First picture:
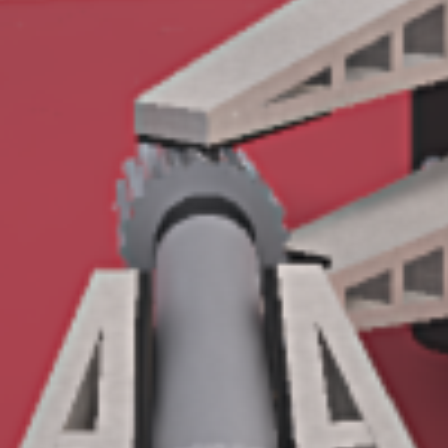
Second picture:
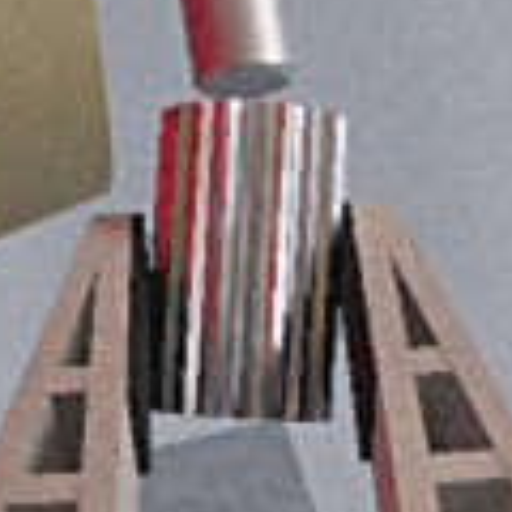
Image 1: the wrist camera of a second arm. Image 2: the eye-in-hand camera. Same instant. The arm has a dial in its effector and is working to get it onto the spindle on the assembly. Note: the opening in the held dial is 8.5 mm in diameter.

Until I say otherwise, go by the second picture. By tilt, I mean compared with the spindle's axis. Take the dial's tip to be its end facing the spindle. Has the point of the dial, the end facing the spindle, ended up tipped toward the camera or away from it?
Toward the camera
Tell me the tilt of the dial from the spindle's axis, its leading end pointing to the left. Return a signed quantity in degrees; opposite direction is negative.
-12
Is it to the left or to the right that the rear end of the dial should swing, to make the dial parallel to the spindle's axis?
Right
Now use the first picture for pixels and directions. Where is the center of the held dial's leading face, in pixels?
(205, 244)
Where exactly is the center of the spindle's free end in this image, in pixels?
(206, 257)
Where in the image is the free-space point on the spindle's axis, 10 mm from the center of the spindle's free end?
(204, 210)
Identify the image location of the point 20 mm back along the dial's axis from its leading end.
(188, 203)
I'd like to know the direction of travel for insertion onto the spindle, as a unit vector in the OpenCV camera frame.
[0.00, 0.45, -0.89]
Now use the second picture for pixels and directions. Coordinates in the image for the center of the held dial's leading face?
(254, 118)
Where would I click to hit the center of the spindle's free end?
(247, 88)
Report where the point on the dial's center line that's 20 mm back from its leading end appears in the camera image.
(239, 382)
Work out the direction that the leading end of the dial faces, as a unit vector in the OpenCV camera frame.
[0.06, -1.00, 0.08]
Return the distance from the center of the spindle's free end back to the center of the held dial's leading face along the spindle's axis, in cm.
0.2 cm
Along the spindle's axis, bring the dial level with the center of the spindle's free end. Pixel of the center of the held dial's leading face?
(249, 88)
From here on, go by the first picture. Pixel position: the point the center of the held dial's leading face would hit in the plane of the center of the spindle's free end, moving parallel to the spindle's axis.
(205, 256)
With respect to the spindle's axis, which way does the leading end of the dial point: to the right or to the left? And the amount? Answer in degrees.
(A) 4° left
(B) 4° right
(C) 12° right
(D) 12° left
B
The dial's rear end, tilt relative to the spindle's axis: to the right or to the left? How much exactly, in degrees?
Left, 4°
